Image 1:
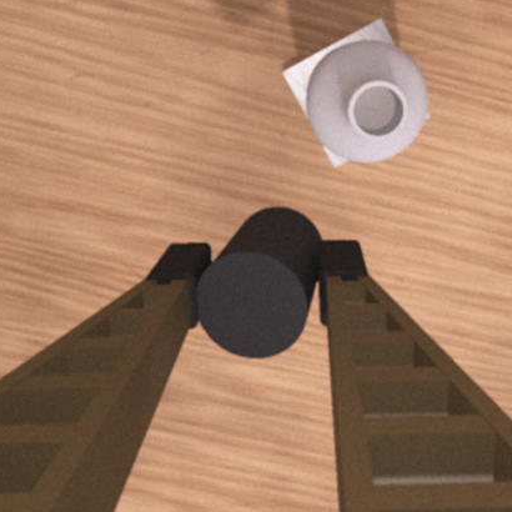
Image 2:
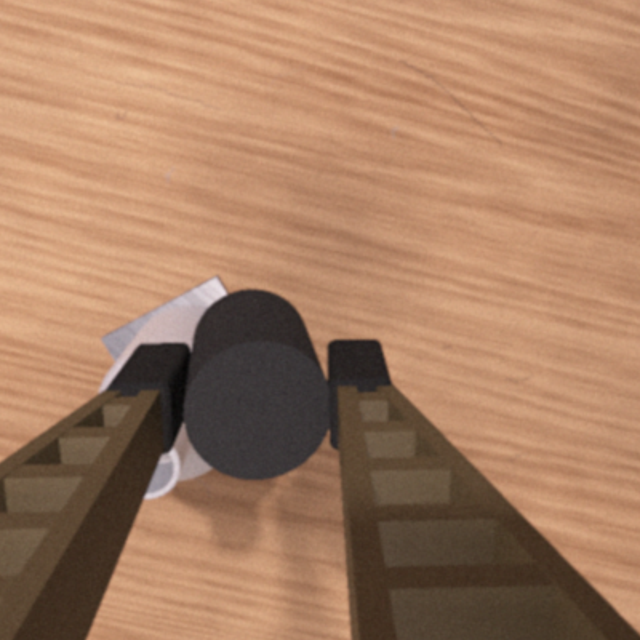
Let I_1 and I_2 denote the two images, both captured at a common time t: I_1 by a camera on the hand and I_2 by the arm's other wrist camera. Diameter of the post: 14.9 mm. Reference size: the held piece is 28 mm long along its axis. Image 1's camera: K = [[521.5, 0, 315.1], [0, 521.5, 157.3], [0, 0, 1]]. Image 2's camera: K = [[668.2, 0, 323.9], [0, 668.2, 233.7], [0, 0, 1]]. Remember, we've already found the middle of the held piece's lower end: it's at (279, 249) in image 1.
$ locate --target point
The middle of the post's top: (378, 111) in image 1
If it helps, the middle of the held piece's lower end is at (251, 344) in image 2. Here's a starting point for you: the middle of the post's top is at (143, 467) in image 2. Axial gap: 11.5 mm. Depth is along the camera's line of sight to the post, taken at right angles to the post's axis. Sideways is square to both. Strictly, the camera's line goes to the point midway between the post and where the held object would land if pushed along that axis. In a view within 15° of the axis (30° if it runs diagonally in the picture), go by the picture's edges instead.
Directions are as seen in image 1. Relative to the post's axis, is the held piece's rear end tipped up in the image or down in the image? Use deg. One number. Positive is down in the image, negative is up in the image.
1
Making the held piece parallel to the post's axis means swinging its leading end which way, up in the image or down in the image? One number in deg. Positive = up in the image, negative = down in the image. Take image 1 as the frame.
-1
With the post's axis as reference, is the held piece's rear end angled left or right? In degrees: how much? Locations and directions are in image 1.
8° left
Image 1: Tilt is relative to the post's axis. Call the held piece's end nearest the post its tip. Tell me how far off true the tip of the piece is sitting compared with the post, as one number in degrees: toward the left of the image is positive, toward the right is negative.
-8°
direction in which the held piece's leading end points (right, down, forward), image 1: [0.12, -0.20, 0.97]
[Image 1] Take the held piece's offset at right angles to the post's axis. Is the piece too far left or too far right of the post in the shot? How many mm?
Left, 23.7 mm
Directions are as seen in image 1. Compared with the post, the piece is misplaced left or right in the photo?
Left
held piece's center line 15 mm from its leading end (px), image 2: (254, 376)
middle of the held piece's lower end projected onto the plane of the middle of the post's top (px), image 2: (256, 323)
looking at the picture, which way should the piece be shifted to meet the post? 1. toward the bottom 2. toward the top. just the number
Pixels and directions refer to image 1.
2
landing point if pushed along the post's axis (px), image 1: (282, 232)
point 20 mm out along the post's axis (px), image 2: (115, 527)
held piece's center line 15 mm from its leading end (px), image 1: (266, 276)
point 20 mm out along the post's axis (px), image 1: (391, 121)
